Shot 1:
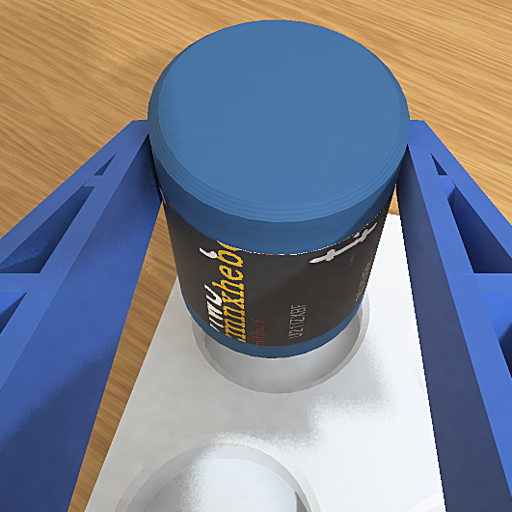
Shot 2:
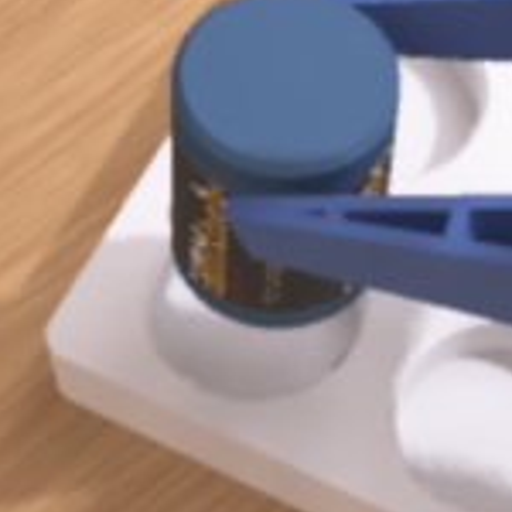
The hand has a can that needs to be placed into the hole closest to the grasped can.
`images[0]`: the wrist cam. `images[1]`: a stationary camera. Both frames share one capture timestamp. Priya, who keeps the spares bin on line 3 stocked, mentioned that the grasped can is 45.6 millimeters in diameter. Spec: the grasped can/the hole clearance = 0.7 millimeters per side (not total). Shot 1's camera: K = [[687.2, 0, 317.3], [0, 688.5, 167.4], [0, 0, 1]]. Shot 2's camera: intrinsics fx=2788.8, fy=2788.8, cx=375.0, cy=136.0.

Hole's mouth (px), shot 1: (280,306)
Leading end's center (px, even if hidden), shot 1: (274,271)
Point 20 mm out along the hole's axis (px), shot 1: (277,269)
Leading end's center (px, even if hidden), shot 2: (275,242)
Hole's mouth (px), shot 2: (255,299)
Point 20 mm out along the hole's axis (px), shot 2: (250,256)
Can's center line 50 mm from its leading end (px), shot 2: (284,110)
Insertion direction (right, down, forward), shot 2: [0.01, 0.52, 0.86]
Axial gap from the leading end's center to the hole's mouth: 30 mm
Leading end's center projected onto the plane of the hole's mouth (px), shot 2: (281,306)
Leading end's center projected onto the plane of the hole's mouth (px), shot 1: (279,326)

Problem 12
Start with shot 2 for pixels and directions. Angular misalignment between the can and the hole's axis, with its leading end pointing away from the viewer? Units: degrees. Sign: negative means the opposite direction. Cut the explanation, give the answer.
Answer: -3

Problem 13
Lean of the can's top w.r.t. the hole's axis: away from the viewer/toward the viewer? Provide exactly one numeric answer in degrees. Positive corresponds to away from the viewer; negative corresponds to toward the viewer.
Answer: +3

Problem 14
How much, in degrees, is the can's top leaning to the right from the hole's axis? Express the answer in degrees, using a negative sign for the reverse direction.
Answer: +5

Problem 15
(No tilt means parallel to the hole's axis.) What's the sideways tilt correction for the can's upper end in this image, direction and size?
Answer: Left, 5°

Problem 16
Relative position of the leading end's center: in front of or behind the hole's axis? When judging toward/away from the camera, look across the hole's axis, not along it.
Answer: In front

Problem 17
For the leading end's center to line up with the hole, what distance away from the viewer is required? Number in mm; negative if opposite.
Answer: +2
